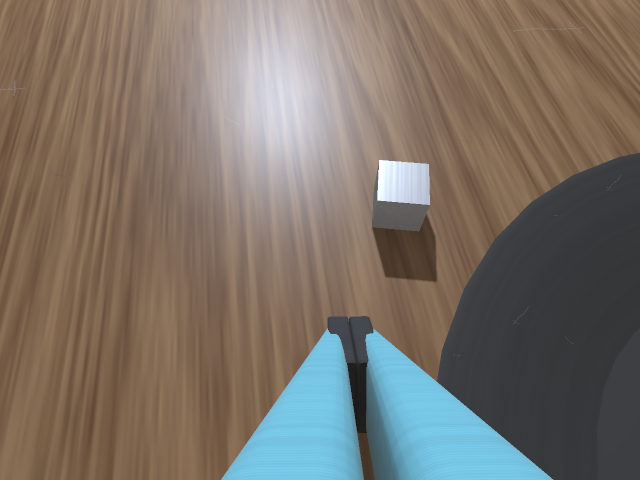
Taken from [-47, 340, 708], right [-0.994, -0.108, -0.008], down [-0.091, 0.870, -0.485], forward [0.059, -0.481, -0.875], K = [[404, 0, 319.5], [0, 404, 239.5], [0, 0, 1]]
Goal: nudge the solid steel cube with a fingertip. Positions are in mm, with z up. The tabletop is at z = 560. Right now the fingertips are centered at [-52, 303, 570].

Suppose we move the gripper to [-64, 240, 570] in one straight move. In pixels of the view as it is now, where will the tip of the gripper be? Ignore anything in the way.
[389, 196]

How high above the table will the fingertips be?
10 mm

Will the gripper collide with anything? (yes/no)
yes

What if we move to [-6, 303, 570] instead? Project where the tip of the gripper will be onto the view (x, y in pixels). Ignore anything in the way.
[216, 331]

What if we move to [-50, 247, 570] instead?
[355, 208]

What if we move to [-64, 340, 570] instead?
[379, 474]

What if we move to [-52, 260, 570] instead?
[356, 235]
